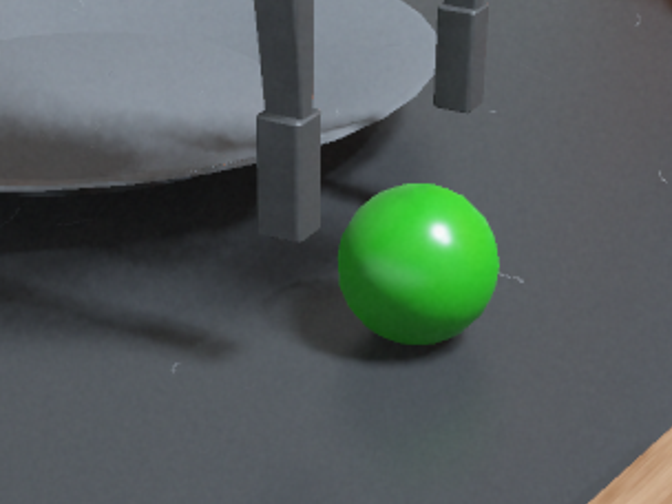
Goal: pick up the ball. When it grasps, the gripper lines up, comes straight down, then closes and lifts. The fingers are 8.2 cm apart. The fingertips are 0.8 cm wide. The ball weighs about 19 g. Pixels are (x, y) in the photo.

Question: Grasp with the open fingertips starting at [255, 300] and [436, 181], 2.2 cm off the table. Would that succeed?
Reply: No
